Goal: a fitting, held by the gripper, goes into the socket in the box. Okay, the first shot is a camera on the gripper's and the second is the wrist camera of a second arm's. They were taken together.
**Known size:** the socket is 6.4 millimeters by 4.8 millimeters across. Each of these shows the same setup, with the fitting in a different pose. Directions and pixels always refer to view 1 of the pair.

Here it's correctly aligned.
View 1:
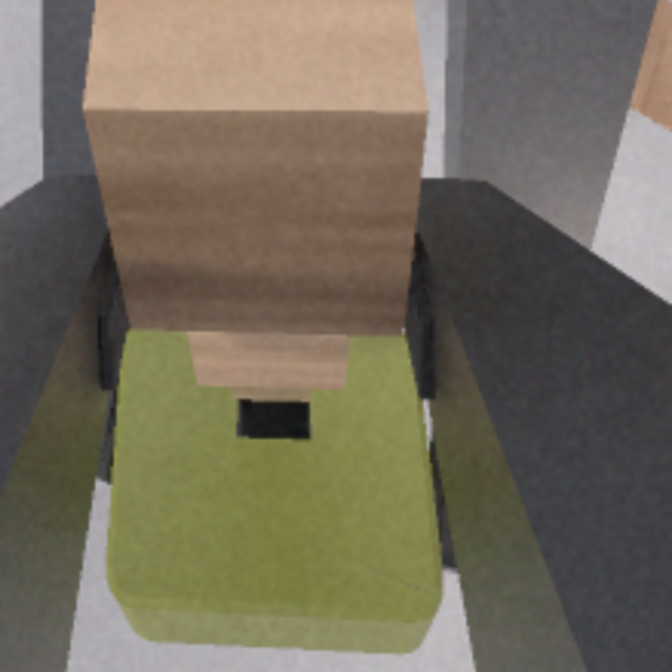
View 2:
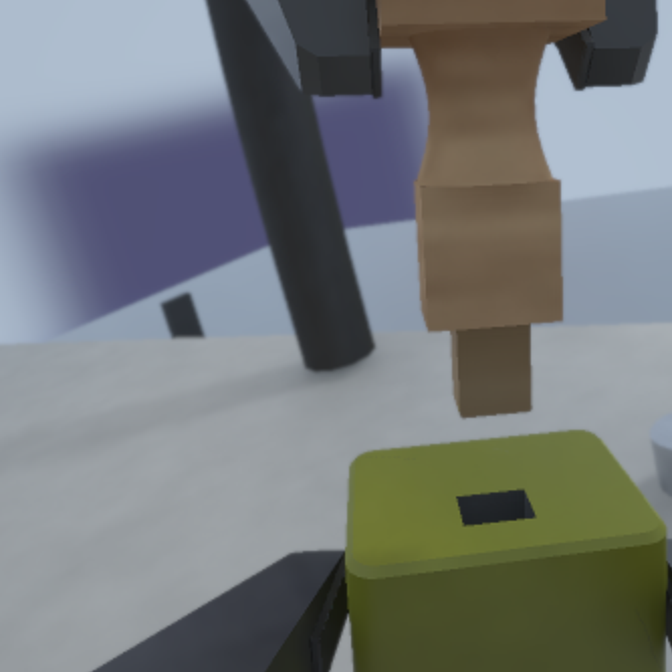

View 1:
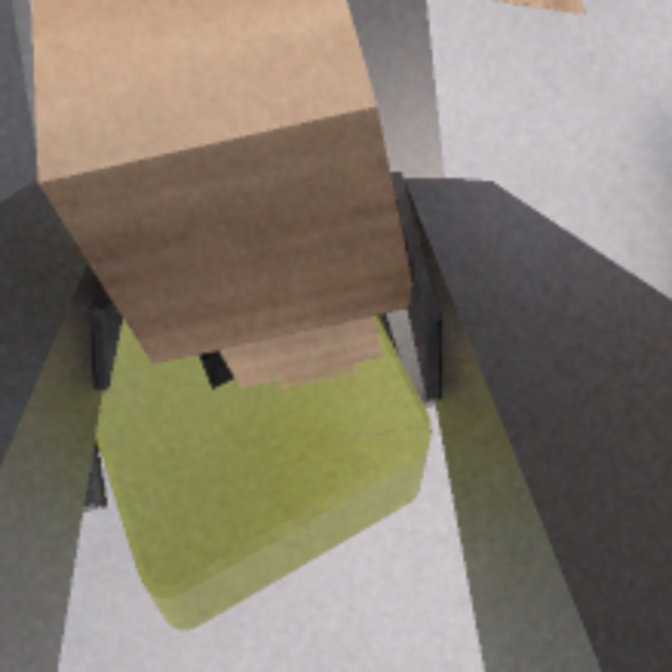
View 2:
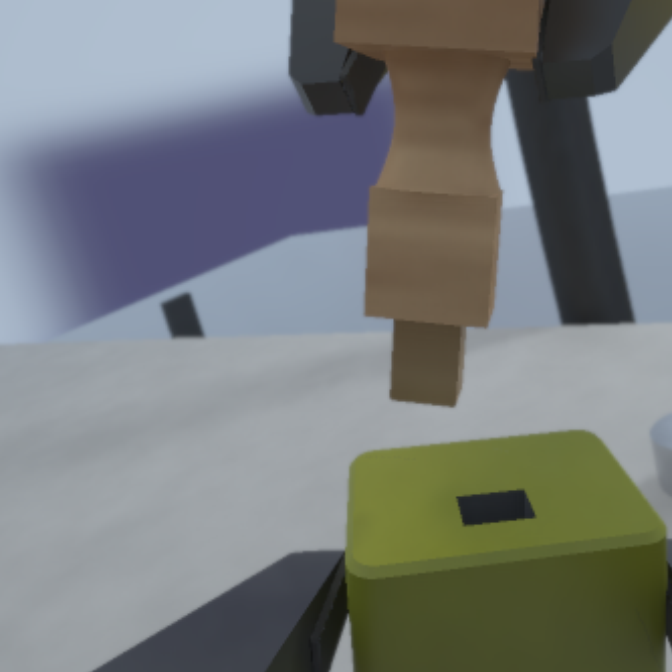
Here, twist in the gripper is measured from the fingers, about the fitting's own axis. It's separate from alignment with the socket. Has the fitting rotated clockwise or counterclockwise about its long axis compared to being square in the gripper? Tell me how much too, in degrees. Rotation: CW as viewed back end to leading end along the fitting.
10° counterclockwise

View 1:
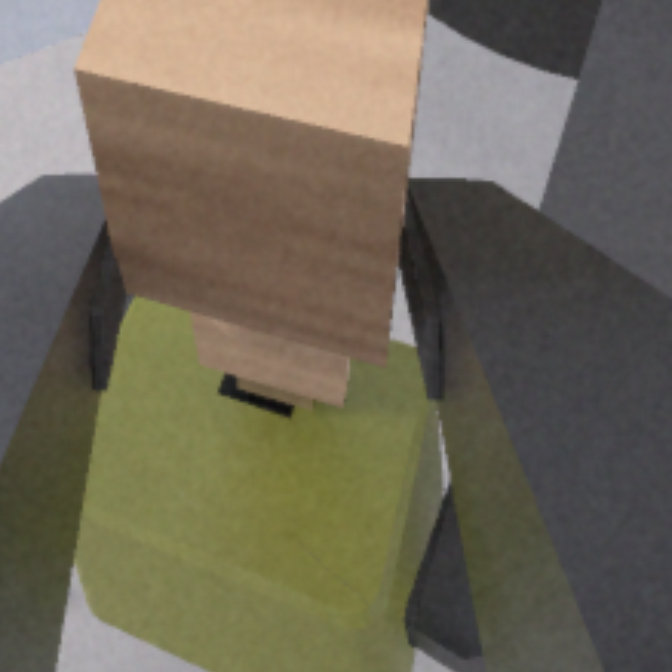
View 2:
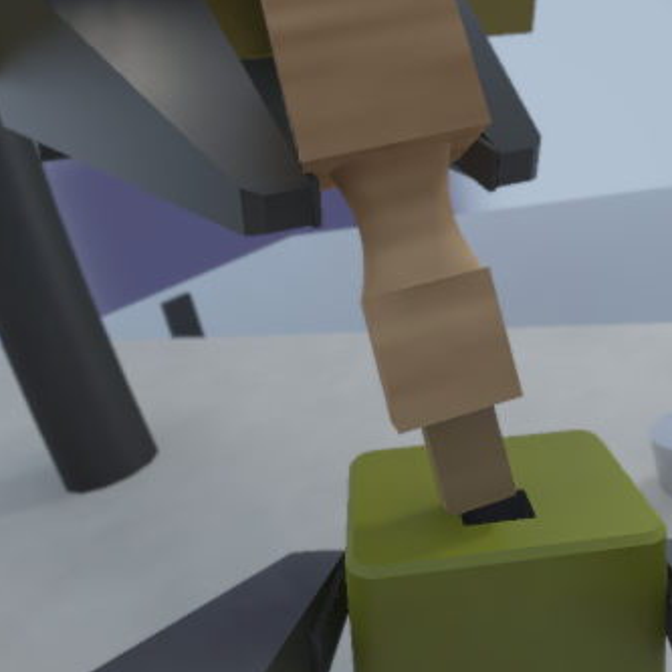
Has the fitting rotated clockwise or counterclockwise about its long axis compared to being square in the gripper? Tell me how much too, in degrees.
13° clockwise

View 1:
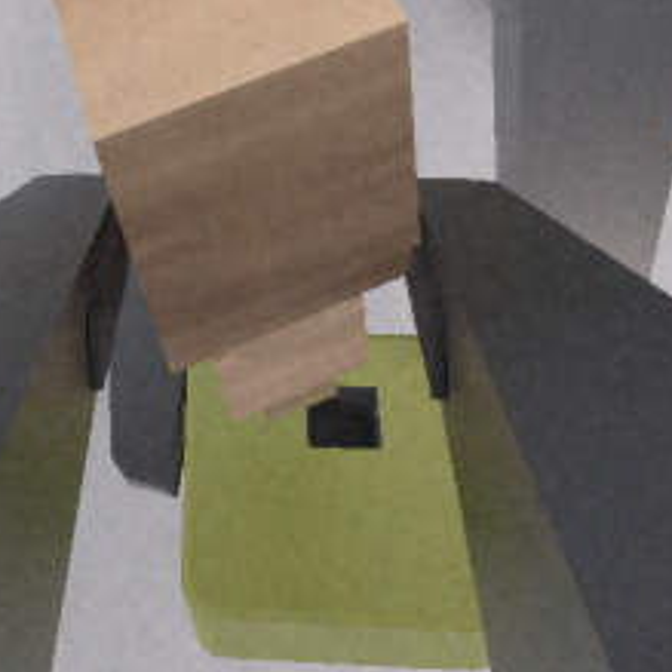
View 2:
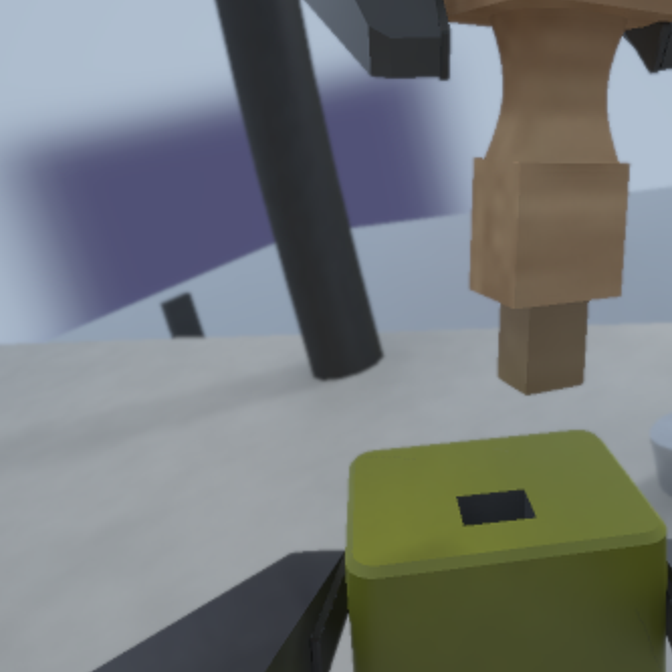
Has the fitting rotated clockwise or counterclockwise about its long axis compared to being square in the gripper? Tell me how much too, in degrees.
21° counterclockwise

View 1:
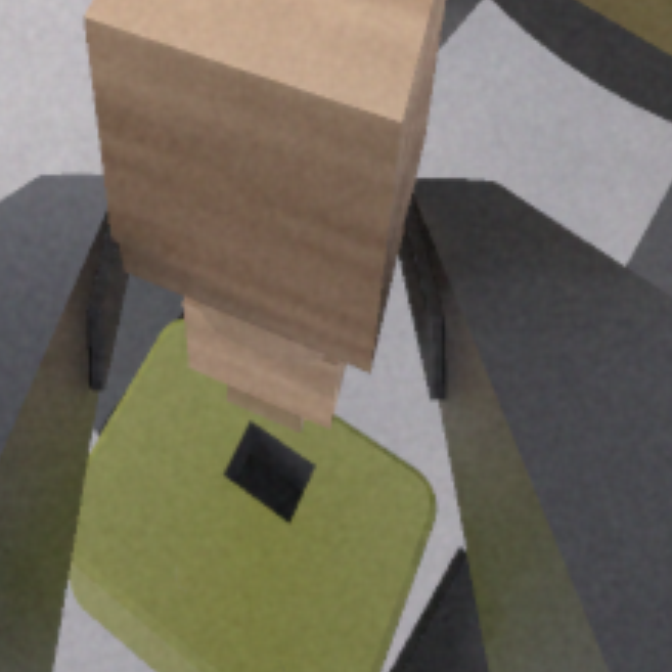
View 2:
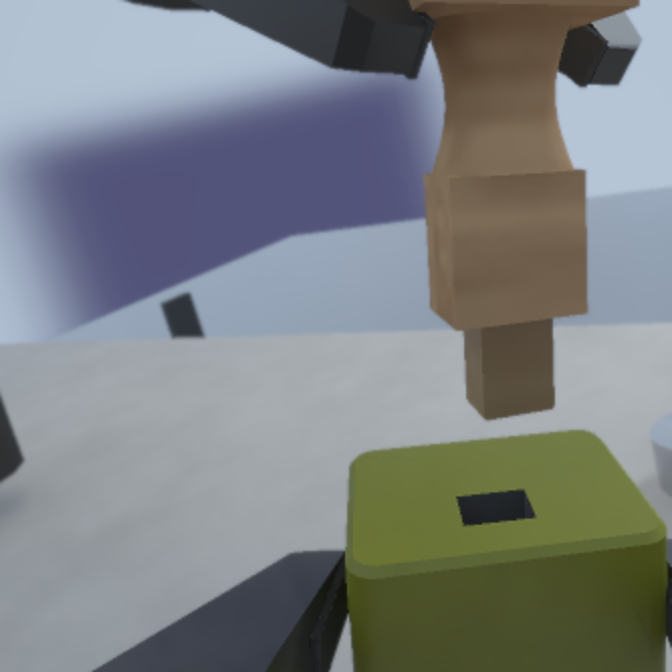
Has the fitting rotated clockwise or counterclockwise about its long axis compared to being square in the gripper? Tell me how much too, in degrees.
19° clockwise
